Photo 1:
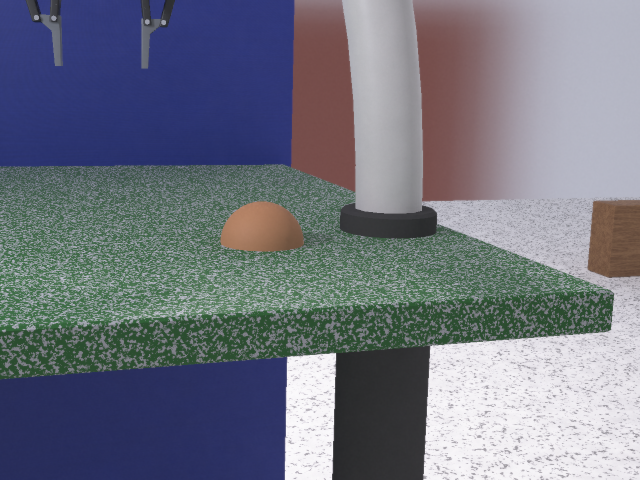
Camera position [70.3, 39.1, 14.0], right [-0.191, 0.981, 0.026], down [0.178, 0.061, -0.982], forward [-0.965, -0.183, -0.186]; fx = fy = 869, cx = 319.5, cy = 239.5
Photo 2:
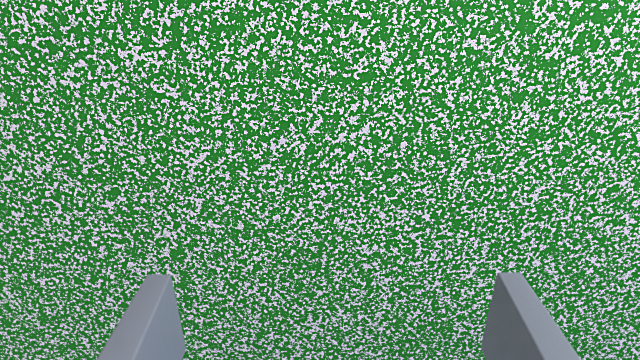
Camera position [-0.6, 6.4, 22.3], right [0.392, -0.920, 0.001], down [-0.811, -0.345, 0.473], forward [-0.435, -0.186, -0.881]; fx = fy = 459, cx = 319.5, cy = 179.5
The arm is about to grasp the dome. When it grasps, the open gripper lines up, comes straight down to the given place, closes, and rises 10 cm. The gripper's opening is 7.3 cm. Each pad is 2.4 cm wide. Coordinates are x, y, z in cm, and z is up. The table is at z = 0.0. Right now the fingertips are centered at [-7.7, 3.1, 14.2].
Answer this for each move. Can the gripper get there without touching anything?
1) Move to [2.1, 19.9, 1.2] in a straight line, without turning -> No.
